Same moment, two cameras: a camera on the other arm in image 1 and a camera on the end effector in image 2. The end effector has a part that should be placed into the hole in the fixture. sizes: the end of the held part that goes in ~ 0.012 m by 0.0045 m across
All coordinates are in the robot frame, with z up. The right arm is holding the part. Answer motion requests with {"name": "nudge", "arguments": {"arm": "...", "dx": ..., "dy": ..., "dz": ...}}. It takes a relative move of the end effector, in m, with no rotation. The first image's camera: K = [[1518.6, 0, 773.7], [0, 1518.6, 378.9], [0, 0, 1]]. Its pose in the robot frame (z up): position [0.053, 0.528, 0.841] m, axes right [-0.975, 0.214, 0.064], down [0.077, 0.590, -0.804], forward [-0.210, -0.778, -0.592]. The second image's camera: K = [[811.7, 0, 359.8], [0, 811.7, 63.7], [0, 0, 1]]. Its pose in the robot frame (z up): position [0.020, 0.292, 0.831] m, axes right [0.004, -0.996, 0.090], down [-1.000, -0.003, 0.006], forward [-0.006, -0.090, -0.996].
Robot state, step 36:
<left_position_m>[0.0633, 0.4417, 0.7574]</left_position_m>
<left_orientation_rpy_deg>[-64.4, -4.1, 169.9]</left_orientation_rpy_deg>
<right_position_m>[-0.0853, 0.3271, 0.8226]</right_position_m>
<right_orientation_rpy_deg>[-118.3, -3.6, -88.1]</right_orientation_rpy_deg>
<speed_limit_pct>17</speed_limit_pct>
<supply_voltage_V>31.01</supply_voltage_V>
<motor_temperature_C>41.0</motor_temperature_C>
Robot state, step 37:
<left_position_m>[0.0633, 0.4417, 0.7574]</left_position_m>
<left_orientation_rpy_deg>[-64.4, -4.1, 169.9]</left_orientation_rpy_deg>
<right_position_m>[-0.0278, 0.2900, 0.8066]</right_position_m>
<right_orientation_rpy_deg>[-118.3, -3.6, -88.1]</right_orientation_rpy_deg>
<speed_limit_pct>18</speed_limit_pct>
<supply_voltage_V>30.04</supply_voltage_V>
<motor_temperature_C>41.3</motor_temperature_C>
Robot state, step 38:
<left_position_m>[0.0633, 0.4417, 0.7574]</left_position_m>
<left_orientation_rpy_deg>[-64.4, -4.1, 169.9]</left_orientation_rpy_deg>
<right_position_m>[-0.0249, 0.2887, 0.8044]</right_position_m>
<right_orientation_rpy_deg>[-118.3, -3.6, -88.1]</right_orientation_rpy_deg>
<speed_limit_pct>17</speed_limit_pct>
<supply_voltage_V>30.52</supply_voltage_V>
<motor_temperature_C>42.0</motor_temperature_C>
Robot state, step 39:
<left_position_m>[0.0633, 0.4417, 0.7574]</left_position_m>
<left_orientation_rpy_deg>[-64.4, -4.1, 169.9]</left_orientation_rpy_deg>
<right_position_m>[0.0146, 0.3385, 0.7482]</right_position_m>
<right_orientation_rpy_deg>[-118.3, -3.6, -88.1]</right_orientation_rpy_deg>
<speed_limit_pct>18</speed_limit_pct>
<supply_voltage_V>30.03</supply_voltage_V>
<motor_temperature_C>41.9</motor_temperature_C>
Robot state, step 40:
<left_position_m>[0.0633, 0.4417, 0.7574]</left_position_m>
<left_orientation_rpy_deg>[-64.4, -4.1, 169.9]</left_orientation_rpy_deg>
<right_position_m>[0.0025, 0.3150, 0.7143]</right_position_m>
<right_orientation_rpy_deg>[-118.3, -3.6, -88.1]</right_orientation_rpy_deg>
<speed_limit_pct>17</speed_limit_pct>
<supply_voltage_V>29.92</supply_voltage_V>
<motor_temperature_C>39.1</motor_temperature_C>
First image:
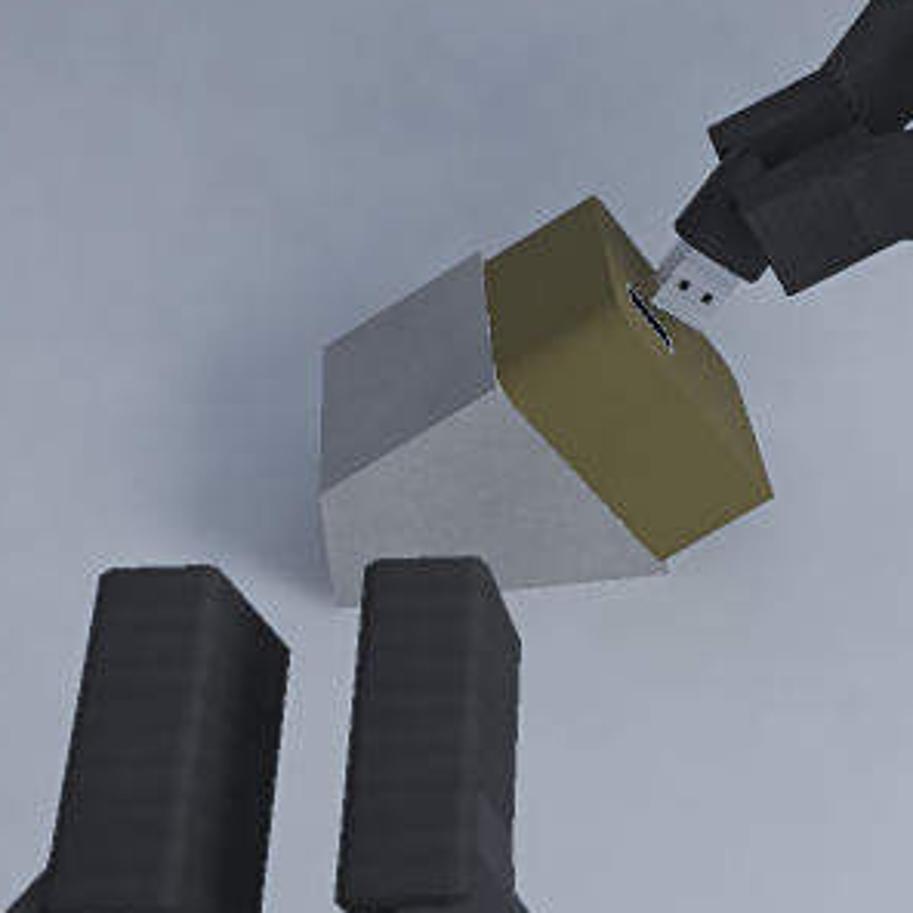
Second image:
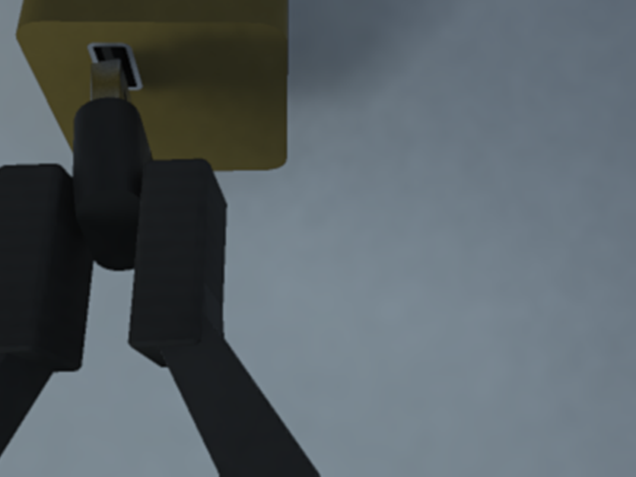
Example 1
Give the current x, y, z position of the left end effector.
[0.0633, 0.4417, 0.7574]

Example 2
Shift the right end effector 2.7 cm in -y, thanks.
{"name": "nudge", "arguments": {"arm": "right", "dx": 0.0000, "dy": -0.0270, "dz": 0.0000}}
